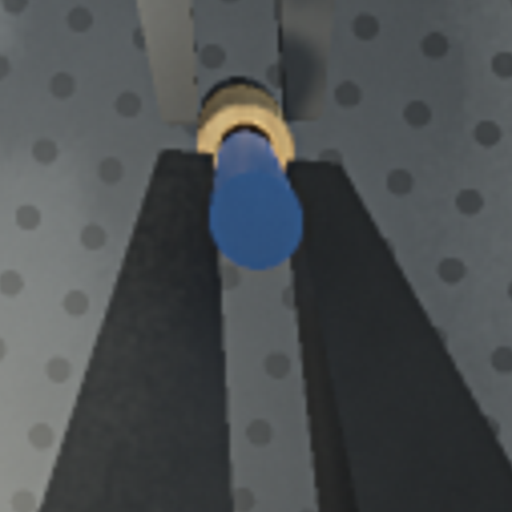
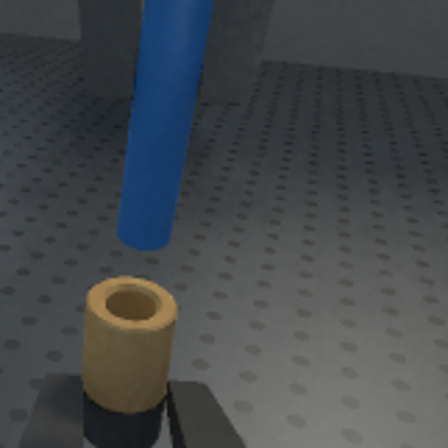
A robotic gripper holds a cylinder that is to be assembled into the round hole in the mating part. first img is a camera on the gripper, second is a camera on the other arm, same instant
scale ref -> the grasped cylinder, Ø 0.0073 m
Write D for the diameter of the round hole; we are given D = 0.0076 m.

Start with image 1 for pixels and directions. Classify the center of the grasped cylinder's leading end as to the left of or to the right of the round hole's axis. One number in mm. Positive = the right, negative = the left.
-1
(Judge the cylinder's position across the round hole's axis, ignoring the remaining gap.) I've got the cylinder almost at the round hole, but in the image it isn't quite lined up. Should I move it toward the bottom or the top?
bottom
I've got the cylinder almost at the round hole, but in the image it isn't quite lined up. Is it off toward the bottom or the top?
top
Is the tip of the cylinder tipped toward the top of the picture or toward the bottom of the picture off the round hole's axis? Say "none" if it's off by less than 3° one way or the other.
Down
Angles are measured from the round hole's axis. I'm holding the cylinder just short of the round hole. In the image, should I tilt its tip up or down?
Up
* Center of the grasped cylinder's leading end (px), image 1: (246,162)
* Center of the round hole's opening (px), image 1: (246,151)
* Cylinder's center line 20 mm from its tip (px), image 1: (249,180)
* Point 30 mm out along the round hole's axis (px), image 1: (259,215)
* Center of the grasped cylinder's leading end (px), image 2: (143,233)
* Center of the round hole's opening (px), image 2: (131,301)
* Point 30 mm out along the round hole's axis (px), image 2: (150,107)
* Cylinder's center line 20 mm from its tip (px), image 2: (163,101)
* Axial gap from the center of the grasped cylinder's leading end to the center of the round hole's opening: 12 mm
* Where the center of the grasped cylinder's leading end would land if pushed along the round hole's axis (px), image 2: (135,308)
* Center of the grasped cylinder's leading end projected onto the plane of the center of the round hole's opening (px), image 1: (242,140)
